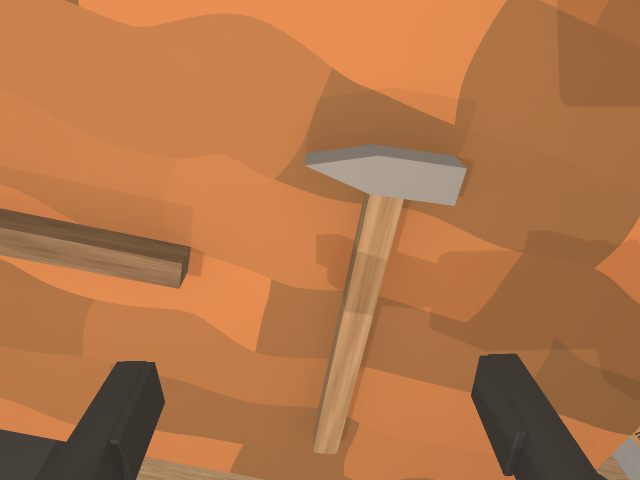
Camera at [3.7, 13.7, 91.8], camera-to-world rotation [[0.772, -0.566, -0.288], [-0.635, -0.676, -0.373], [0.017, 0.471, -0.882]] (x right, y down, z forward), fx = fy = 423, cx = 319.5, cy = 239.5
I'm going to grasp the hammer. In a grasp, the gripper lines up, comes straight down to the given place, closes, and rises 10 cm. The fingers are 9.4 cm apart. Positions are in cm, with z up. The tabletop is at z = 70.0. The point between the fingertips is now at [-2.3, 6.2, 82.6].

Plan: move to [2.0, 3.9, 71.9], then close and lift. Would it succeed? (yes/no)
no

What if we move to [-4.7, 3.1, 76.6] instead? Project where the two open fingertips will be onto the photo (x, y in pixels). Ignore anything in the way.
[219, 344] and [420, 340]

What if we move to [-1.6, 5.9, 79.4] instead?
[205, 309] and [465, 304]
